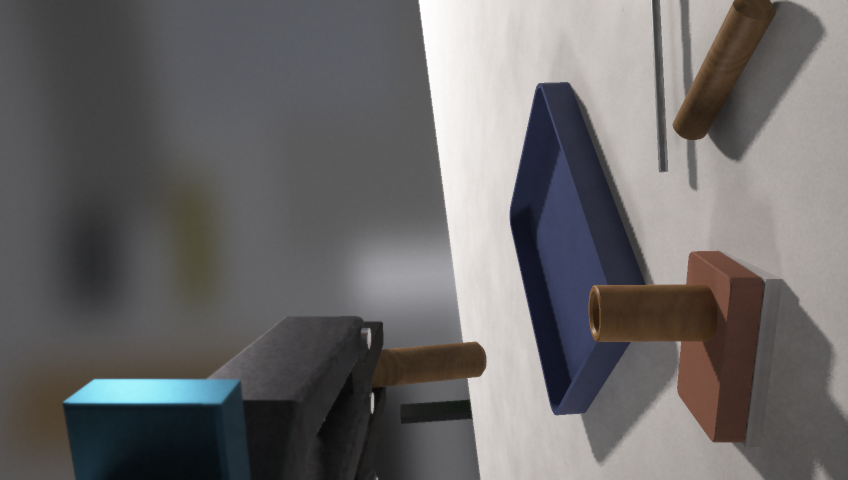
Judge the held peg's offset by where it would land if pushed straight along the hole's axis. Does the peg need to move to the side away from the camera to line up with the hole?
No
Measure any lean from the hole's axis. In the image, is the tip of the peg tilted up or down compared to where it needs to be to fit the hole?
up
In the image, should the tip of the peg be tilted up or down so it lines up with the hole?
down
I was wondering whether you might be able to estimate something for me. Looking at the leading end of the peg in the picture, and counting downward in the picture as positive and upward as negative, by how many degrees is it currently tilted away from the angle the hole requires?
-4°
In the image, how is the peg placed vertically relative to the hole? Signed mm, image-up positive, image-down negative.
-13 mm
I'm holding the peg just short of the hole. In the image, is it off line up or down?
down
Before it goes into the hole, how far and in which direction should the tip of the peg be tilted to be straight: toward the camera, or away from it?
20° toward the camera
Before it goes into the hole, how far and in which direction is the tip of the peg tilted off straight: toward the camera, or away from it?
20° away from the camera
